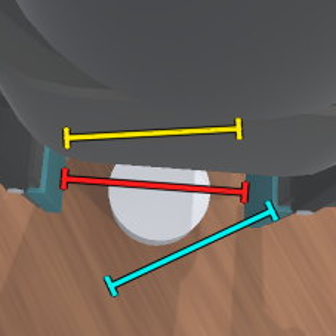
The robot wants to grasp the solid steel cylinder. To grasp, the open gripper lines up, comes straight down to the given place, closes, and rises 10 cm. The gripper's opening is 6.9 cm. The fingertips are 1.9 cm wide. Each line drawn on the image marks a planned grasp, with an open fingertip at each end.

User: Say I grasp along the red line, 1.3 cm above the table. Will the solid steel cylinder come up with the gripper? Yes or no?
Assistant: Yes
